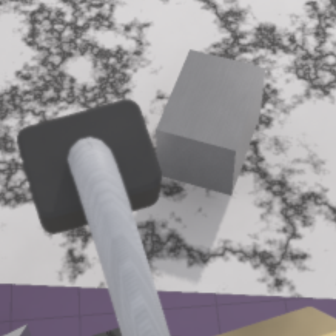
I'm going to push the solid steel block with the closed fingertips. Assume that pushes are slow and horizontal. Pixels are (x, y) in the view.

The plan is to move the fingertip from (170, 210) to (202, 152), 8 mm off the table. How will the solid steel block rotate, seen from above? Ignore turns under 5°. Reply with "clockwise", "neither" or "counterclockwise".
neither
